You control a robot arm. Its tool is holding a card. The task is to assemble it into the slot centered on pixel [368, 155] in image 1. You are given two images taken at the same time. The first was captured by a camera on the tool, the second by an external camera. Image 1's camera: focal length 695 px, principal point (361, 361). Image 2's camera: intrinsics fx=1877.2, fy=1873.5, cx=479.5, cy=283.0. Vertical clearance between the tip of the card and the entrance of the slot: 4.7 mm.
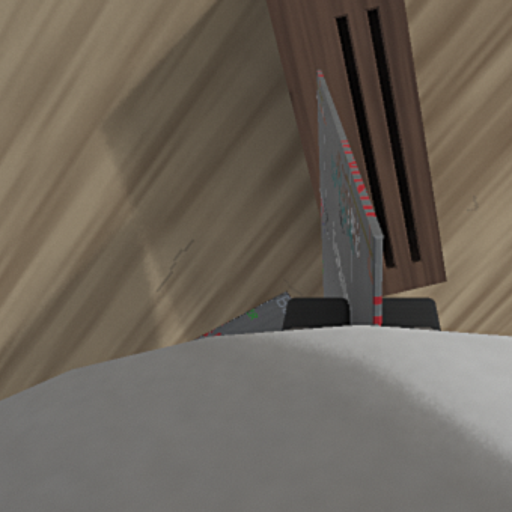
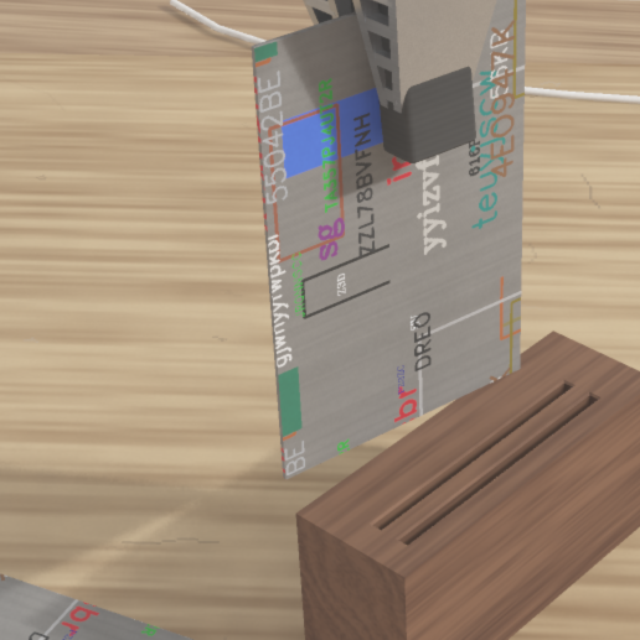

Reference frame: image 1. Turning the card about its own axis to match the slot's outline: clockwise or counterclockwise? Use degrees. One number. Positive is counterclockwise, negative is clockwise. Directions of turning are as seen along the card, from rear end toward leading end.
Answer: 12
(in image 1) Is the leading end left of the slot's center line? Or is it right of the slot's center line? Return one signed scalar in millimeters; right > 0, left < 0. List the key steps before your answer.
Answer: Leading end at (322, 203), slot at (368, 155)
Gap along the axis ≈ 4.7 mm
Pushed straight in, it lands at (321, 196)
Its miss has a component of 56.4 px left
Scale that way ≈ 4.57 px/mm
Offset = 56.4 / 4.57 = 12.3 mm
Answer: -12.3
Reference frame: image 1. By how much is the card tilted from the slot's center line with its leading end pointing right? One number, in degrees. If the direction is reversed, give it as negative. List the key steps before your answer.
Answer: Leading end at (322, 203)
30 mm back along its center line: (334, 259)
If it were straight, that would be at (333, 259)
The difference has a component of 0.8 px right
At about 5.55 px/mm, that's 0.8 / 5.55 = 0.1 mm
Its rear end leans asin(0.1 / 30) = 0° that way
Answer: 0
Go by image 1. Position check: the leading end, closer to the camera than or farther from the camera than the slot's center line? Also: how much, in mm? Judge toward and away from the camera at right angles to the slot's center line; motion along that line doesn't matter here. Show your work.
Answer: Image 1: leading end at (322, 203), slot at (368, 155)
Image 2: leading end at (406, 421), slot at (477, 451)
Let g be the gap along the axis, d the offset away from image 1's camera, and s the offset to the right in image 1
s ≈ -12.4 mm
In image 1 it looks 5.0 mm out along the axis: 0.3 g + 0.95 d + 0.13 s = 5.0
In image 2 it looks 5.5 mm out along the axis: 0.78 g - 0.5 d - 0.37 s = 5.5
Solving: g = 4.7 mm, d = 5.5 mm
Answer: 5.5 mm farther
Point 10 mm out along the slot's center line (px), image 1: (374, 169)
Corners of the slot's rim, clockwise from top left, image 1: (336, 20), (346, 17), (394, 266), (386, 268)
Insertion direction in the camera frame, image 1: [-0.11, -0.53, 0.84]
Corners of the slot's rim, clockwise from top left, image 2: (373, 522), (563, 381), (571, 386), (382, 527)
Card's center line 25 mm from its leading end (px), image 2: (403, 311)
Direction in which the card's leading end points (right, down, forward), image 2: [0.00, 0.83, 0.56]
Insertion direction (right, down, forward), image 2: [0.00, 0.83, 0.55]
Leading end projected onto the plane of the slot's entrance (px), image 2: (406, 441)
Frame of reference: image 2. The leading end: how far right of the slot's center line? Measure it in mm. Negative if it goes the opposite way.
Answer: -13.1
